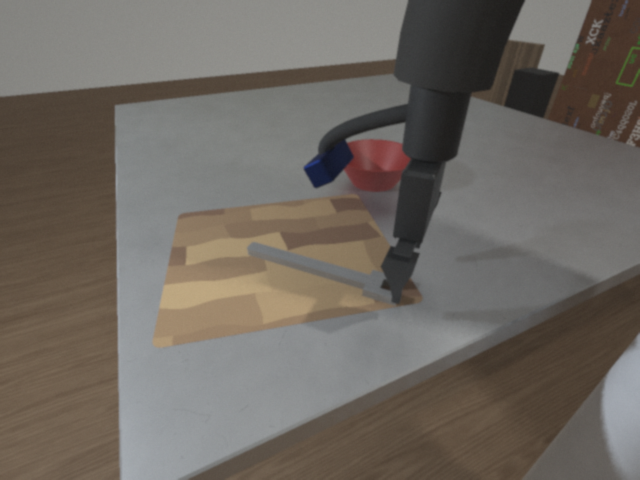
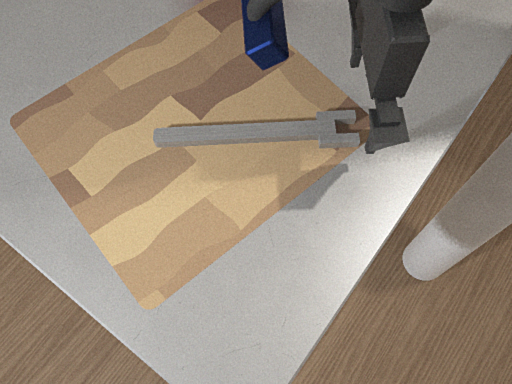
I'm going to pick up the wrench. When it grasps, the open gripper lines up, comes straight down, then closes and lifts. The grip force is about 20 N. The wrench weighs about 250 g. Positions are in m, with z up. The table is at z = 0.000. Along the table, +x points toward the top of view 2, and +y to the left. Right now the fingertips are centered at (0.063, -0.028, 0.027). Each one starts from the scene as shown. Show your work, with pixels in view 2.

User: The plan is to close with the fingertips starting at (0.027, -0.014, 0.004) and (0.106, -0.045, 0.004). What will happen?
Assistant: Open fingertips: (345, 152) and (370, 82)
Their height above the table: 0.004 m
Way in: clear.
The fingers overlap it by 0.006 m from their tips.
They meet a corner or a slope.
That's too steep for friction to hold.
Answer: It slips out as the fingers close.

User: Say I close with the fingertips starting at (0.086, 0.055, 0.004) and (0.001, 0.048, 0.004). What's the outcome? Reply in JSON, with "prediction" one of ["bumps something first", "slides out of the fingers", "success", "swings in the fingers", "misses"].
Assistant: Open fingertips: (270, 100) and (278, 177)
Their height above the table: 0.004 m
Way in: clear.
The fingers overlap it by 0.005 m from their tips.
Width at the pads: 0.015 m
Once gripped, the pads press on it head-on.
Weight: about 250 g
Center of mass: (264, 132), 0.008 m horizontally from the middle of where it's gripped
The pads can hold that.
Answer: {"prediction": "success"}
